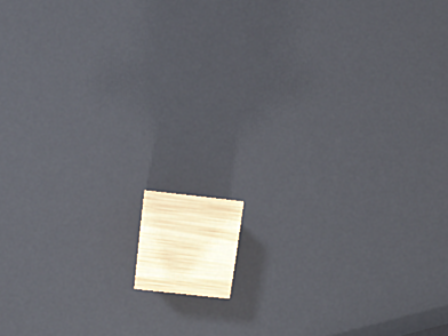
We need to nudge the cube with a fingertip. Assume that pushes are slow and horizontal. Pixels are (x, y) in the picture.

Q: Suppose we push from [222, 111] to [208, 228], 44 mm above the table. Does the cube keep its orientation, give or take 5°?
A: No.
